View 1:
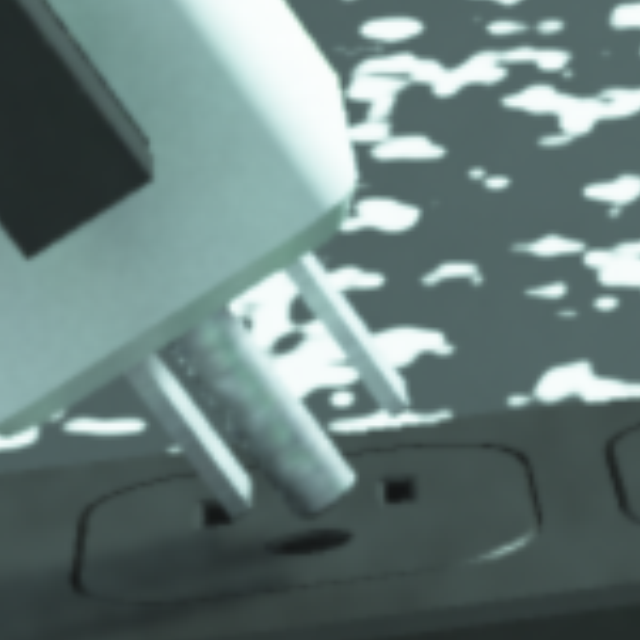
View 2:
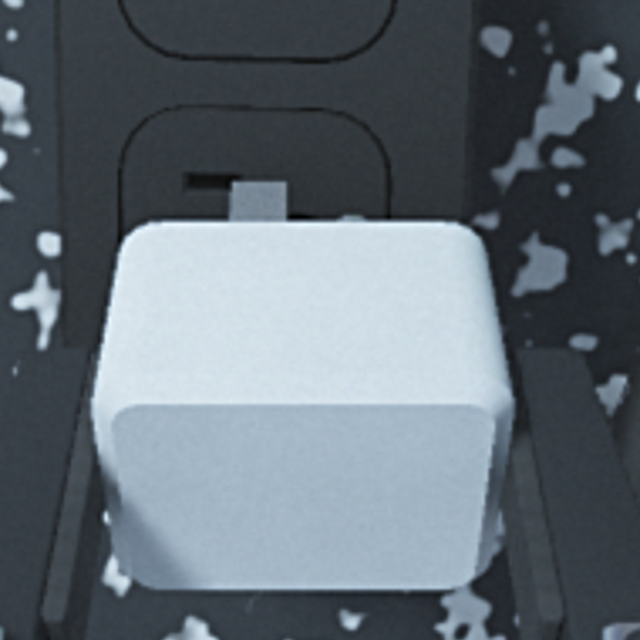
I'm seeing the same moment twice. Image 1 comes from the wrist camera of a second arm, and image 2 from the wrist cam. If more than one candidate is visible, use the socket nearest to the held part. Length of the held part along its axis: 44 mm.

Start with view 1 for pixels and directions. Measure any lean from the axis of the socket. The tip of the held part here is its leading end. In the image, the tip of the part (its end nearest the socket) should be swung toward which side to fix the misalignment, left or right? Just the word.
left

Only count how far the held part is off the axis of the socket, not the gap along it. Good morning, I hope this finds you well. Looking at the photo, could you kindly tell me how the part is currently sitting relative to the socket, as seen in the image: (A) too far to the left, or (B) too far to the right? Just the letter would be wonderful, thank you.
B

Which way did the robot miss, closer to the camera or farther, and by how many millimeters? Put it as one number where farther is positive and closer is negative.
-6.4 mm

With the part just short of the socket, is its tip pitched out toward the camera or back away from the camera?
Back away from the camera
